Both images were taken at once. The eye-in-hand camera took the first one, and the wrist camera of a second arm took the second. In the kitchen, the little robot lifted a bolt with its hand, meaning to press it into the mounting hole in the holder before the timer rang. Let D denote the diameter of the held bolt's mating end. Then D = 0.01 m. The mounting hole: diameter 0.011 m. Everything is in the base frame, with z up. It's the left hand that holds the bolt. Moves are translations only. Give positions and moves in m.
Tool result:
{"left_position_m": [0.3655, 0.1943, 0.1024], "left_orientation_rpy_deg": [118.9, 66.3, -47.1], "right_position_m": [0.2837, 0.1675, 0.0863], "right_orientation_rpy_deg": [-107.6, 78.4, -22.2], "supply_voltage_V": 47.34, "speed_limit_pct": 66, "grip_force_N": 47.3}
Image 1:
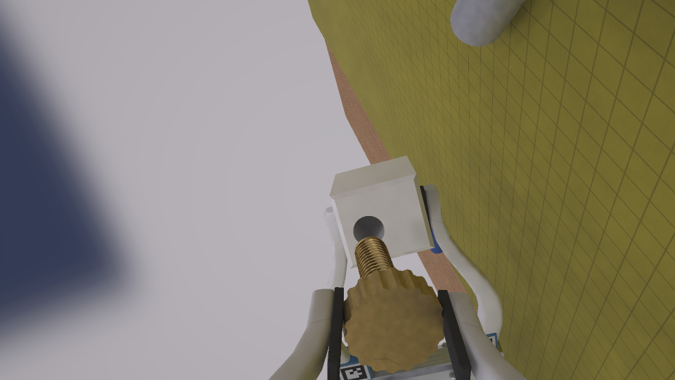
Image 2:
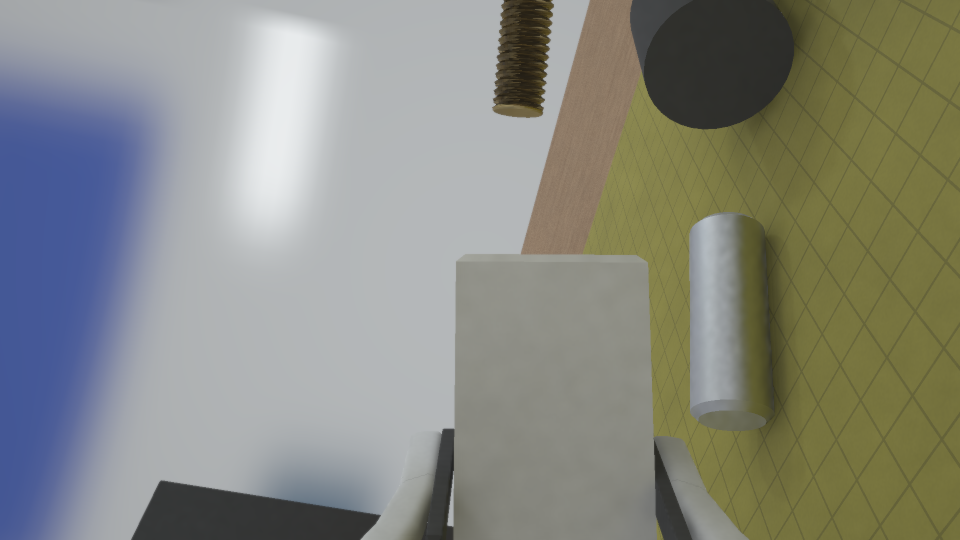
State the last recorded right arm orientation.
[-107.6, 78.4, -22.2]
